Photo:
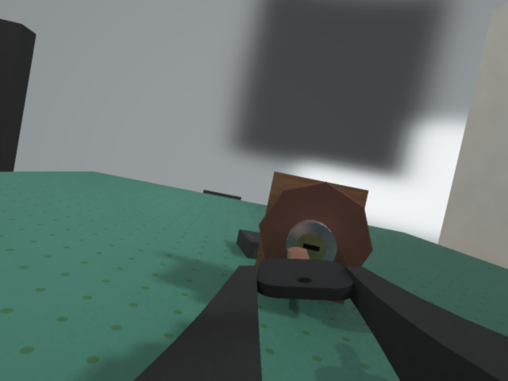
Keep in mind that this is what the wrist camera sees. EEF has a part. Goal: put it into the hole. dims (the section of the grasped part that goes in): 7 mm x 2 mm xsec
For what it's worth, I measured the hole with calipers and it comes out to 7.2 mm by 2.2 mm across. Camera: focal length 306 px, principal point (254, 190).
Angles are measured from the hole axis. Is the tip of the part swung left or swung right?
It's swung left.
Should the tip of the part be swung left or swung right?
It should be swung right.
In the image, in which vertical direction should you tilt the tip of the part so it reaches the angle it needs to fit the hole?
Down
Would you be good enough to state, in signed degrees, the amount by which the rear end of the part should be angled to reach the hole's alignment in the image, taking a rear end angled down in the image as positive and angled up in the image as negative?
-2°
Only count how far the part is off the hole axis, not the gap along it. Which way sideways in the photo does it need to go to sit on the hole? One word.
right
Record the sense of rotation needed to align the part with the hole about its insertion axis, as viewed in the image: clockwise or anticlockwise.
clockwise
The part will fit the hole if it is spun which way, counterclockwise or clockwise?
clockwise
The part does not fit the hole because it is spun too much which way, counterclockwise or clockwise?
counterclockwise
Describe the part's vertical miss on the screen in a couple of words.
Too far up
